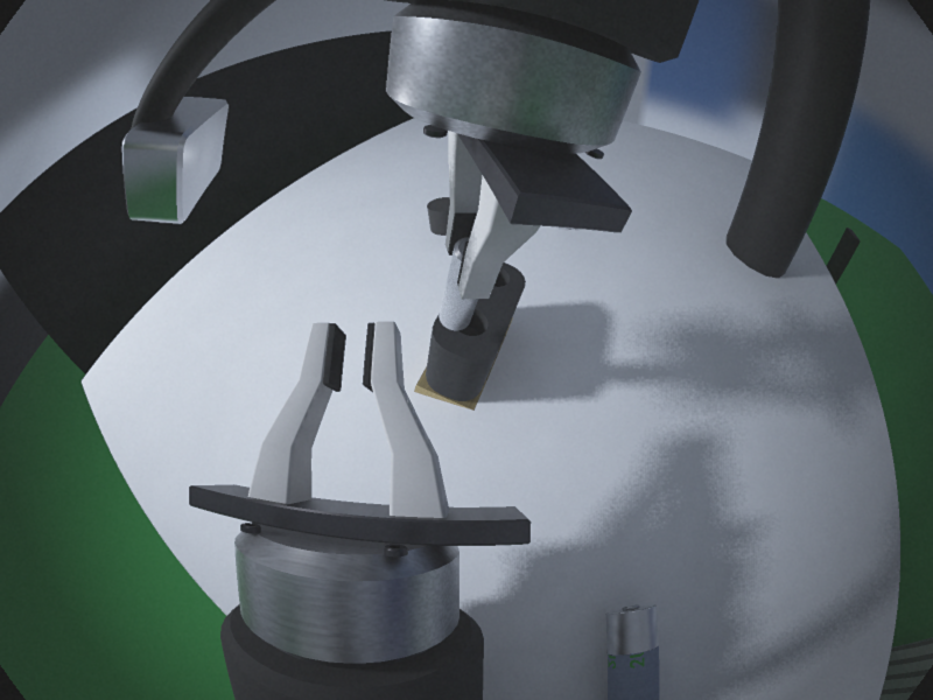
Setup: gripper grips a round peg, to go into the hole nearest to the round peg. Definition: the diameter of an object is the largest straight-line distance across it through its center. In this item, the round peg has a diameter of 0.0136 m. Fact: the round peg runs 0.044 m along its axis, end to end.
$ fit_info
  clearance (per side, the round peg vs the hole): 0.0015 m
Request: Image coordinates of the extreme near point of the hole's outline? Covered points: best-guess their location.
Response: [467, 335]

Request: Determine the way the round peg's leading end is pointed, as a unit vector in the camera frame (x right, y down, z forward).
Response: [-0.18, 0.45, 0.88]

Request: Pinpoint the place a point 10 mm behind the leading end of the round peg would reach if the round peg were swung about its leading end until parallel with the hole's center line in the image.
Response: [458, 302]

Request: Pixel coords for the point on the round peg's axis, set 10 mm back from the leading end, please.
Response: [458, 305]

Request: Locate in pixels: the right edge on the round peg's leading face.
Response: [466, 321]

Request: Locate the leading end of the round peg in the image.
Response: [454, 318]

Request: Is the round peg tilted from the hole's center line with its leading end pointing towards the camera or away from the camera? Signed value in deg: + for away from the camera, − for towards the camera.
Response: 7.1

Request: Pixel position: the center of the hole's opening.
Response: [470, 321]

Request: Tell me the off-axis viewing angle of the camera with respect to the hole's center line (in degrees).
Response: 40.3

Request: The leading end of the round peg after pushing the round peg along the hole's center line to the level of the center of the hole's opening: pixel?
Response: [451, 331]

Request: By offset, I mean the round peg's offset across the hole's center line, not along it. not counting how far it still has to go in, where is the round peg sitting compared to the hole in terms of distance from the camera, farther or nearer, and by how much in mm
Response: nearer, 8.1 mm

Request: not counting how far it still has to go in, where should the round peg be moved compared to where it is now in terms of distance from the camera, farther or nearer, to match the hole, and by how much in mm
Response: farther, 8.1 mm
